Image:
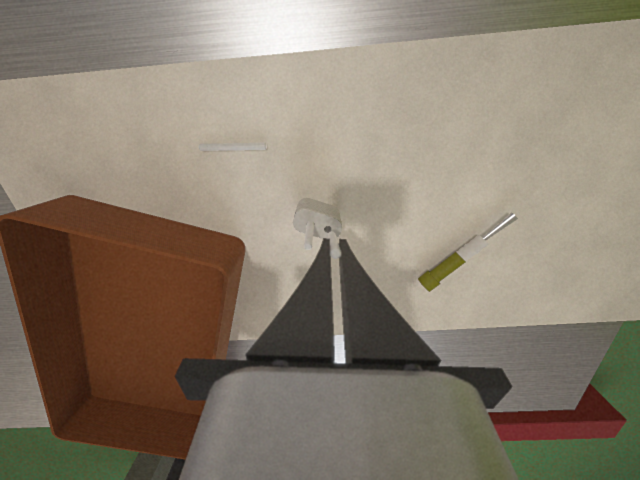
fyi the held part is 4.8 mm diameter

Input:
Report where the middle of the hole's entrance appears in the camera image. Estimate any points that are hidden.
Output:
[327, 229]
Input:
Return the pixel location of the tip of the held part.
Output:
[331, 235]
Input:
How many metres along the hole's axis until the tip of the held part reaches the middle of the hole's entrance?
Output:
0.0156 m
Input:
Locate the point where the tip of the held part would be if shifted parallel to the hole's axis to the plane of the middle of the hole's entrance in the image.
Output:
[331, 225]
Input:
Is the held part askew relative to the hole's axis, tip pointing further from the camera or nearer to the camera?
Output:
further
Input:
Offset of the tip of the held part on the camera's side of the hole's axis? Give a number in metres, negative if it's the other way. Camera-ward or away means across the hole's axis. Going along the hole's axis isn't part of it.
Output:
0.0026
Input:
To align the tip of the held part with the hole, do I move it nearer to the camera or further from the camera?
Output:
further
